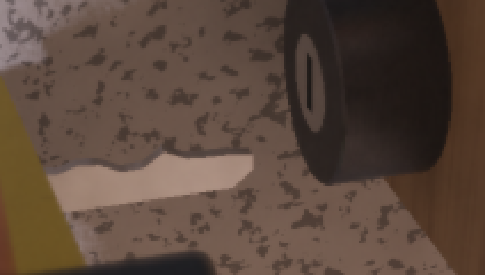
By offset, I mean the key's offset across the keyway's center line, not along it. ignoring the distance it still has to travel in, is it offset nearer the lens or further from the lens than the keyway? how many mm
further from the lens, 5.1 mm
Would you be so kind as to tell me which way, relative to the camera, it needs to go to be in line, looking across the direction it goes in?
Toward the camera
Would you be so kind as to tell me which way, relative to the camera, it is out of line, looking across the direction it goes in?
Away from the camera
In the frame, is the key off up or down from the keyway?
down
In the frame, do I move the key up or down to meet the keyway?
up
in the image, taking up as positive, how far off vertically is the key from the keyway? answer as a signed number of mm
-9.3 mm
